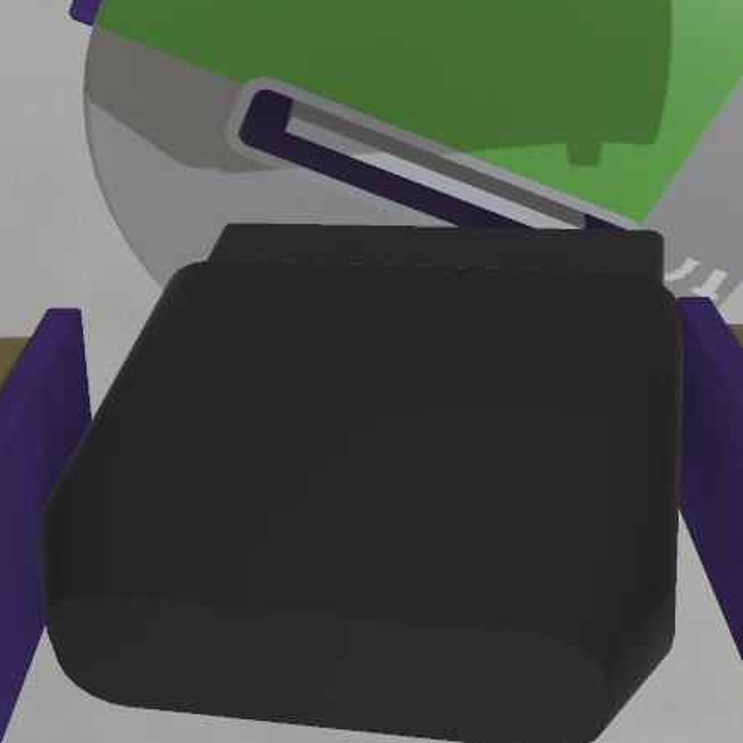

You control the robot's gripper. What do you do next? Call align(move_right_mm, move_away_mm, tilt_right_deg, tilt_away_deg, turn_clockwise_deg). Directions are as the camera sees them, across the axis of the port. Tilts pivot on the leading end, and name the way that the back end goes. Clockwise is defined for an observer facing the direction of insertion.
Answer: align(-0.5, 2.2, 7, 2, 29)

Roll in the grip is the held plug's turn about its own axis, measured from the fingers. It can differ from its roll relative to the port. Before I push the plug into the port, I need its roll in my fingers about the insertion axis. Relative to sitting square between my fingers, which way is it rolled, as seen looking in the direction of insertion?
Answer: Counterclockwise

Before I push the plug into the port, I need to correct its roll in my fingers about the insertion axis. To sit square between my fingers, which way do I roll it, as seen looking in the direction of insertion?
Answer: Clockwise
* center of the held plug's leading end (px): x=437, y=254
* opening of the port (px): x=437, y=187
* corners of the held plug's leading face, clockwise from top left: x=221, y=220, x=664, y=228, x=664, y=289, x=233, y=277
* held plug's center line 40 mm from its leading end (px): x=317, y=669
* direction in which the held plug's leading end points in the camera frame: [0.20, -0.57, 0.80]
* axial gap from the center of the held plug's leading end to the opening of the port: 12.2 mm
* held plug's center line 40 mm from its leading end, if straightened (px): x=405, y=699
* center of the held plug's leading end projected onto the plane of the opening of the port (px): x=444, y=166
